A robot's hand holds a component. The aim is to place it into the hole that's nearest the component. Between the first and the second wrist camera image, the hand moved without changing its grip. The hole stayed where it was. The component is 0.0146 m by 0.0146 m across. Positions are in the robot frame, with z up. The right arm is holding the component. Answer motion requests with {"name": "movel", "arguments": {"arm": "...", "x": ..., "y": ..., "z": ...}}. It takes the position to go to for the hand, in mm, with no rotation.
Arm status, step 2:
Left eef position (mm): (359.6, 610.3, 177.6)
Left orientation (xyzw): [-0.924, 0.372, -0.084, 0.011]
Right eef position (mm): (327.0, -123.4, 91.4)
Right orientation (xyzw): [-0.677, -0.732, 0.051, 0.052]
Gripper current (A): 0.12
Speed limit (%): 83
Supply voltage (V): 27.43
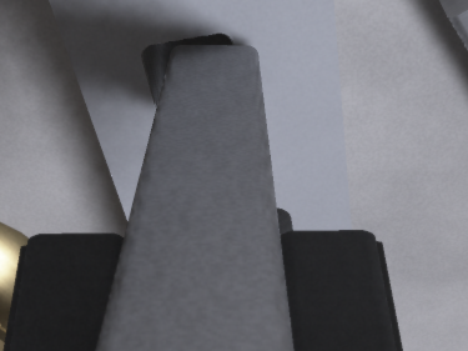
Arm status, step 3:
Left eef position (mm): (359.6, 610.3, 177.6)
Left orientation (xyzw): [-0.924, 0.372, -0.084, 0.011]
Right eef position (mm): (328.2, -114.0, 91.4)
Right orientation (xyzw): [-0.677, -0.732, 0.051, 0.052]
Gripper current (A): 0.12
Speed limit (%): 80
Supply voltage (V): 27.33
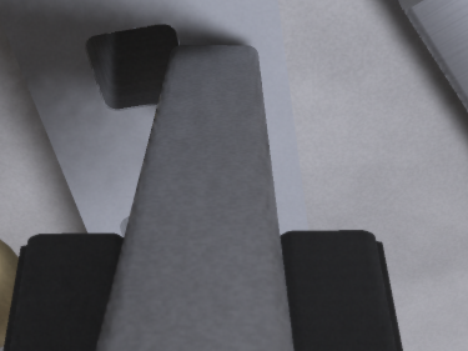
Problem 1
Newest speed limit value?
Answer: 80%
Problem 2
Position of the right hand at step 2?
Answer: (327.0, -123.4, 91.4)
